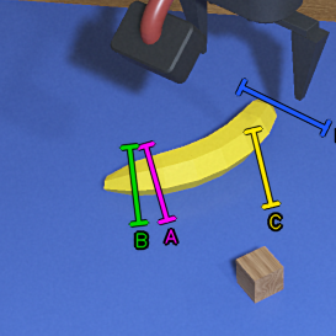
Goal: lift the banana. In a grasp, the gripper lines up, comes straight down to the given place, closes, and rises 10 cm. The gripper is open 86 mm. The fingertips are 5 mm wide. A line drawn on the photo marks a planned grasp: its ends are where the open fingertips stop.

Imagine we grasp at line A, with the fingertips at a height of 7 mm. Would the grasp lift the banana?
Yes
